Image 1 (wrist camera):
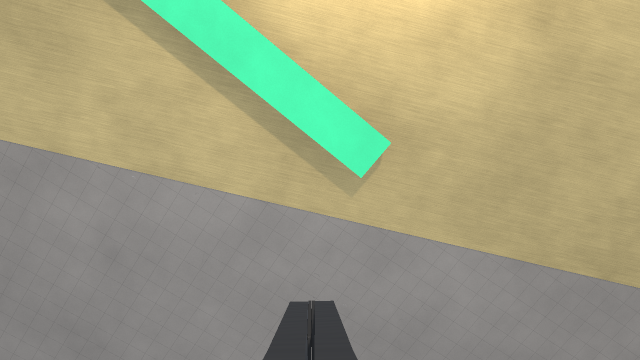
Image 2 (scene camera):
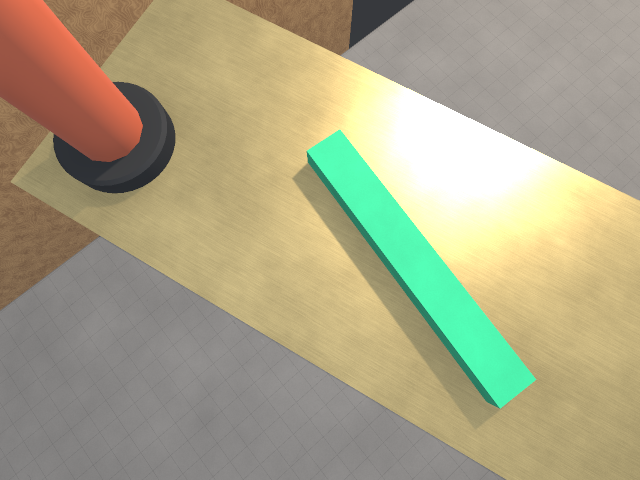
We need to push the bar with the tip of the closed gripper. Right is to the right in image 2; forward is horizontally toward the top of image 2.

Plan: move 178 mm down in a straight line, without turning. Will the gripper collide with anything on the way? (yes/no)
yes
